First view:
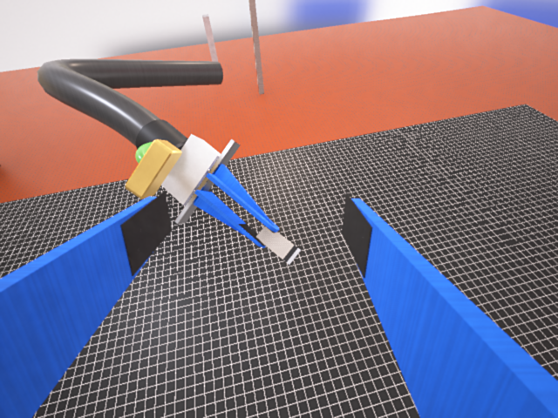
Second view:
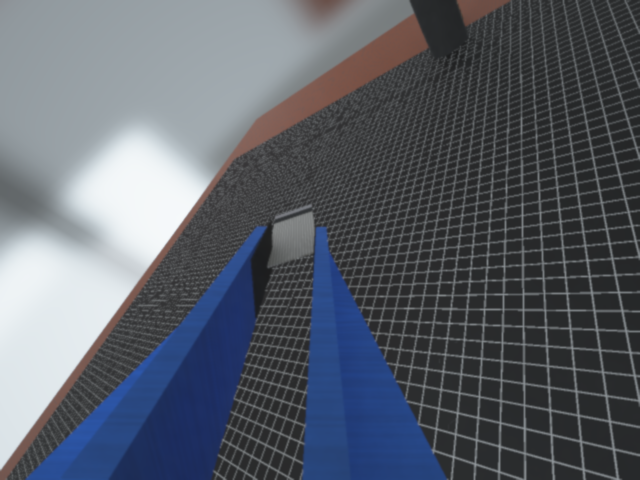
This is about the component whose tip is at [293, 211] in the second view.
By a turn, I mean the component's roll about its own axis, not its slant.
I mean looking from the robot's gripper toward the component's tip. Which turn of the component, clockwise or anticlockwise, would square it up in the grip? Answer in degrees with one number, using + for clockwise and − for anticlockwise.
19
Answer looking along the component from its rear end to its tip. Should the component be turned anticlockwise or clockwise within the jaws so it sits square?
Clockwise
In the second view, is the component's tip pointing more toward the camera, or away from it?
Away
